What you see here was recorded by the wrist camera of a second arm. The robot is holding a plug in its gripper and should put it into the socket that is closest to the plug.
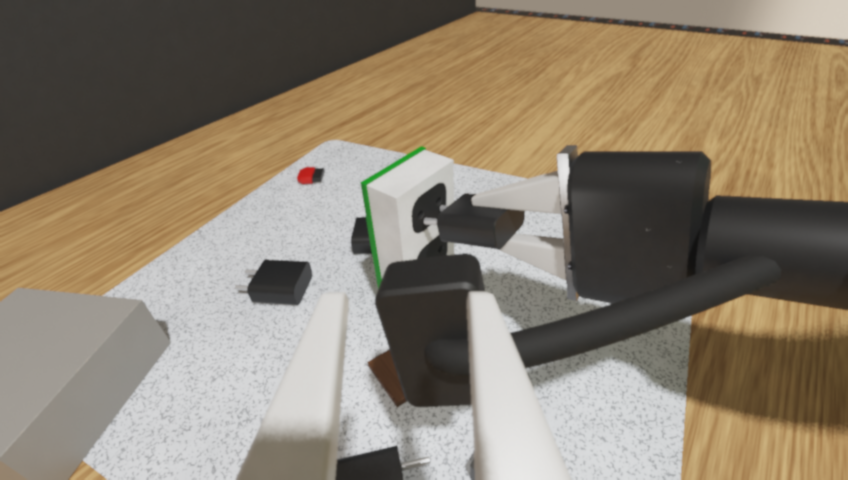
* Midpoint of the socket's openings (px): [430, 208]
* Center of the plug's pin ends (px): [433, 214]
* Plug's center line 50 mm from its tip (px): [500, 221]
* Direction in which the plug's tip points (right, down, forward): [-0.80, -0.12, 0.59]
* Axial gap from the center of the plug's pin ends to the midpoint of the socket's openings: 2 mm
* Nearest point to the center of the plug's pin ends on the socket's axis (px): [432, 209]
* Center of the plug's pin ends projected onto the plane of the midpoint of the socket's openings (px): [430, 213]
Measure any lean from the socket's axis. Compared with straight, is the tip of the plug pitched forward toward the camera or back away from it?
The tip is pitched back away from the camera.
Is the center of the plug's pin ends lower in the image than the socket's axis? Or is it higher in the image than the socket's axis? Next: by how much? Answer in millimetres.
Lower, 3 mm
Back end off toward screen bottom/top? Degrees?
Toward screen top, 14.3°
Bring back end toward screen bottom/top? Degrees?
Toward screen bottom, 14.3°
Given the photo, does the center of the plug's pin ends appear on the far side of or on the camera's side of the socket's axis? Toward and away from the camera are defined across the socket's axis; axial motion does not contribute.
Far side
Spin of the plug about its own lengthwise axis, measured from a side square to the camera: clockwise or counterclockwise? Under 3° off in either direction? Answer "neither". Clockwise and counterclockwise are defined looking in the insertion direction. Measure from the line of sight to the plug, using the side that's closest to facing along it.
Counterclockwise
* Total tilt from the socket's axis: 15.2°
